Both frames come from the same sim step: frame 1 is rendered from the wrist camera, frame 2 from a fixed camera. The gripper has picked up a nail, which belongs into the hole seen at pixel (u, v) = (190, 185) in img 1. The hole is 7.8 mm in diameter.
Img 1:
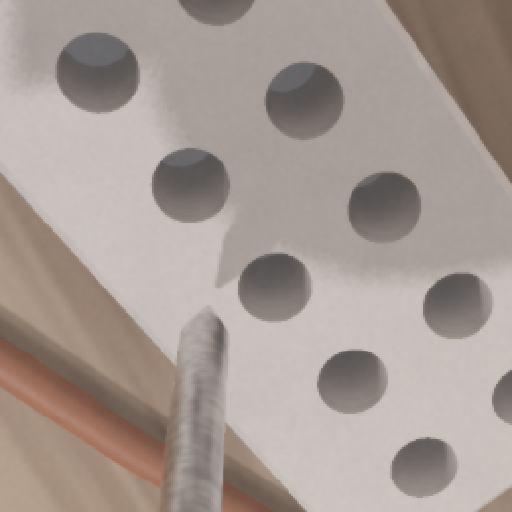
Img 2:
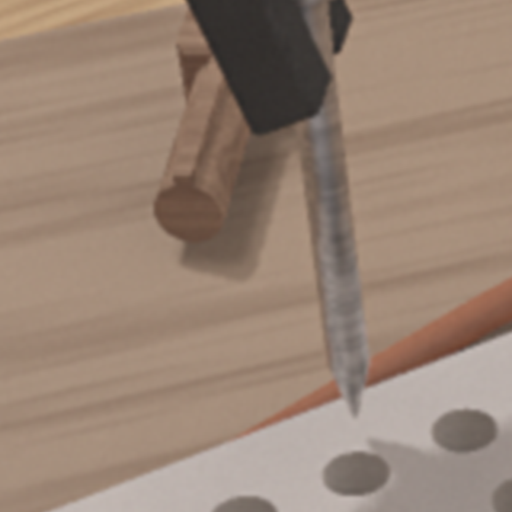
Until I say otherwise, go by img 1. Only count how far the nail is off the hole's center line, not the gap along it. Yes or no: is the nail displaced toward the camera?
No

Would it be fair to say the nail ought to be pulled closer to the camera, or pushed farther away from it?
pulled

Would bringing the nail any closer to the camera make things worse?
No

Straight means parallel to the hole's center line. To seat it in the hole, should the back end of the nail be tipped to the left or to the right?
right

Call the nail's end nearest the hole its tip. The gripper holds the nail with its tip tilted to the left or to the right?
The tip is tilted to the right.
